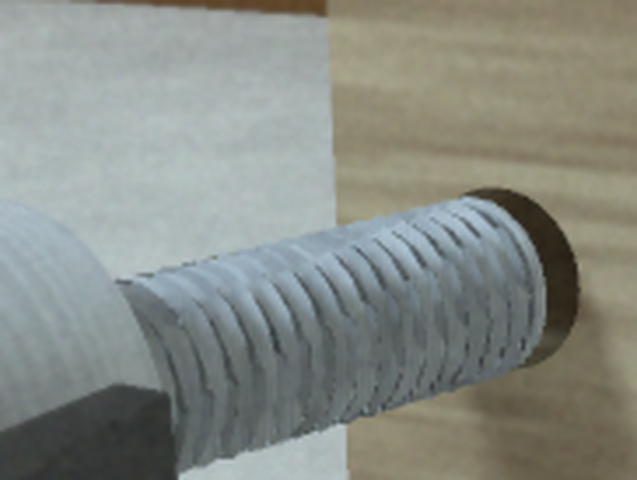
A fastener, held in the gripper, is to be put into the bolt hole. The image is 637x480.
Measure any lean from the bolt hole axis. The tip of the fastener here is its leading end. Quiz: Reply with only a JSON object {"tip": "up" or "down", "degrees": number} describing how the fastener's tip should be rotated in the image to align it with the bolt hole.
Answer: {"tip": "up", "degrees": 5}

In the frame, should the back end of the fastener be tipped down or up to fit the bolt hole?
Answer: down

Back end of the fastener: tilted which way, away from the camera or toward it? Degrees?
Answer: Away from the camera, 12°
